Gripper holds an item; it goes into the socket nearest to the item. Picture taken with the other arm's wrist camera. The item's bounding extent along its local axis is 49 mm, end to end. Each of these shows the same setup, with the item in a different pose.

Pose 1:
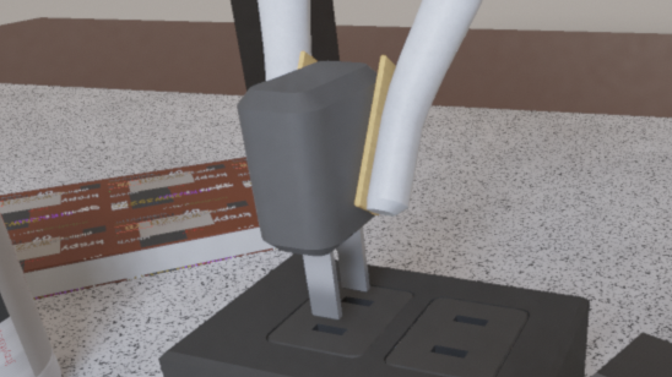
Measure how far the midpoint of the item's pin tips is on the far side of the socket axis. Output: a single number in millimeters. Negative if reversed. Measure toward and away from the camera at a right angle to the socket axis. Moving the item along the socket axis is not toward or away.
0.0

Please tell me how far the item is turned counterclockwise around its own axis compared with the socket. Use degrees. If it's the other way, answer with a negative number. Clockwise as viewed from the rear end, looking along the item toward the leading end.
0

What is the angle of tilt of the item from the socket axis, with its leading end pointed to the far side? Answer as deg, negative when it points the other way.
0
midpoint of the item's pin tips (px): [342, 302]
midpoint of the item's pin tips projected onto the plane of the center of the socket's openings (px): [343, 315]
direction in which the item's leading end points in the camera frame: [0.01, 0.86, 0.50]
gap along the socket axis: 3.2 mm

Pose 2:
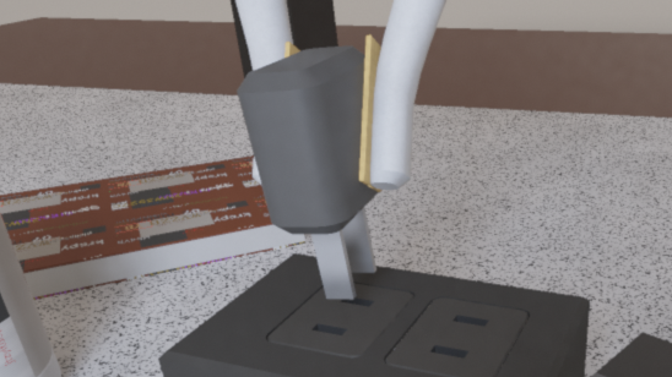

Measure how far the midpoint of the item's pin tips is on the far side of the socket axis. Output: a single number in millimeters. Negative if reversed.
3.5

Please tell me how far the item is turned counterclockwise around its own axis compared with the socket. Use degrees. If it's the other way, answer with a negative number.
6

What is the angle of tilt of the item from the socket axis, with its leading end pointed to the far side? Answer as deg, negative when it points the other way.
-3
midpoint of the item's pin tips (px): [352, 285]
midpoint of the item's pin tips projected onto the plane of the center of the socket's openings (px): [355, 305]
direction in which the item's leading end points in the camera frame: [0.10, 0.87, 0.47]
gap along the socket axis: 5.3 mm

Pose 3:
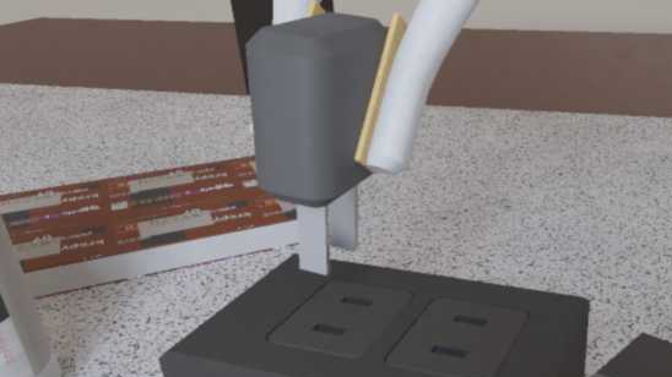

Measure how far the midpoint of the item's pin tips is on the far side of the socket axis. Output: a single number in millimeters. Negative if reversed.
4.2

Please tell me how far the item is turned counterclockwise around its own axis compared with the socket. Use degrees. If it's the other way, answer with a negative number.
1

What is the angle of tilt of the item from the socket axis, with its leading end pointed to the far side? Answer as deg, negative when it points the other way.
2
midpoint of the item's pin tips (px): [330, 259]
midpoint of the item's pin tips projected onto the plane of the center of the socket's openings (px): [336, 306]
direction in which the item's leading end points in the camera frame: [-0.09, 0.86, 0.51]
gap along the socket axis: 11.9 mm

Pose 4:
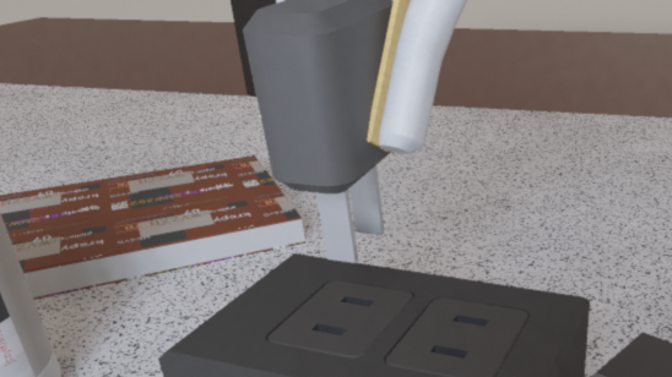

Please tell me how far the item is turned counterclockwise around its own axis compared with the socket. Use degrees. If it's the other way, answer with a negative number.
1

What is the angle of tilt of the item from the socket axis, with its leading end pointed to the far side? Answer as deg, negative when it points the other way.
2
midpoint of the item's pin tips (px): [357, 246]
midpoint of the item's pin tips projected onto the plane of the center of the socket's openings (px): [364, 313]
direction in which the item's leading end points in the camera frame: [0.03, 0.84, 0.54]
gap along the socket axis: 16.6 mm

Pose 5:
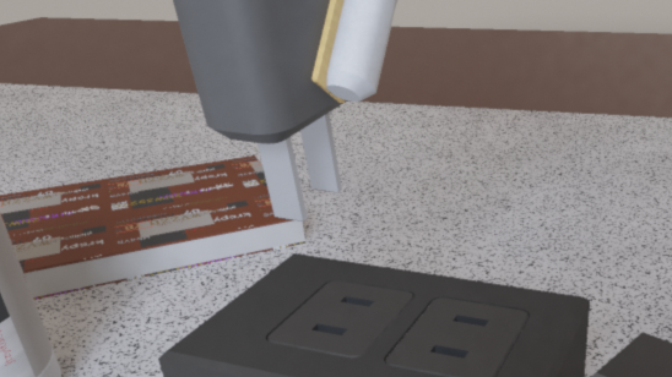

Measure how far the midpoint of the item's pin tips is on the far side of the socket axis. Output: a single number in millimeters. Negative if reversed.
-3.5

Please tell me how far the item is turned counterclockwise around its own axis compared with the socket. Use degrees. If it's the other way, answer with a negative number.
-3

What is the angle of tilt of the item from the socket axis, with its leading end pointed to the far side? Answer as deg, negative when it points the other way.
4
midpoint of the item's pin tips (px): [309, 204]
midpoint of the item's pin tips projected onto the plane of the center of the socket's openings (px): [327, 325]
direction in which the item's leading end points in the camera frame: [0.04, 0.82, 0.57]
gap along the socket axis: 28.1 mm

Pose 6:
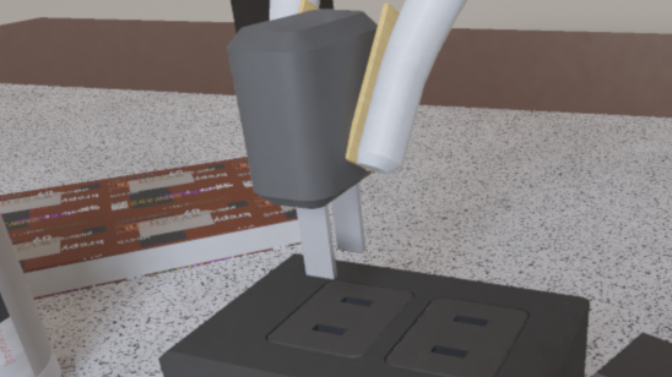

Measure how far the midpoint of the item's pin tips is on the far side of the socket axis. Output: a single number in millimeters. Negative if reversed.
-0.2

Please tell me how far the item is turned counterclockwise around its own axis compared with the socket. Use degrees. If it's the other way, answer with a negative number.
0

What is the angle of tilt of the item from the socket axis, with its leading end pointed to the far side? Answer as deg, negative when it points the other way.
0
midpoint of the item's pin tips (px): [337, 263]
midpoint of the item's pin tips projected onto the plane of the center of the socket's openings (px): [344, 315]
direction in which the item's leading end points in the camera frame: [0.01, 0.86, 0.50]
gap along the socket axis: 12.9 mm

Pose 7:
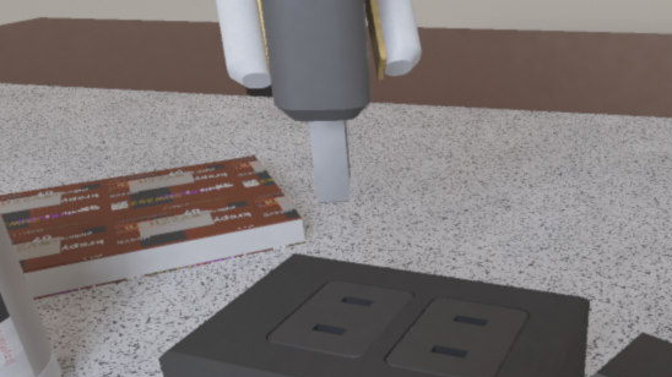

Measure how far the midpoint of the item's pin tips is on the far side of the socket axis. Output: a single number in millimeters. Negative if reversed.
1.6

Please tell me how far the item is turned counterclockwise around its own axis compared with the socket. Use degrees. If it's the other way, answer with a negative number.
28

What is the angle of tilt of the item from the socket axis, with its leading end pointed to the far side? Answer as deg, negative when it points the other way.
1
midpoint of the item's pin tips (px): [335, 189]
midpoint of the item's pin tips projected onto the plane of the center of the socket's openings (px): [350, 310]
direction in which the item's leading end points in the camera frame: [-0.02, 0.86, 0.51]
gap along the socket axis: 28.6 mm
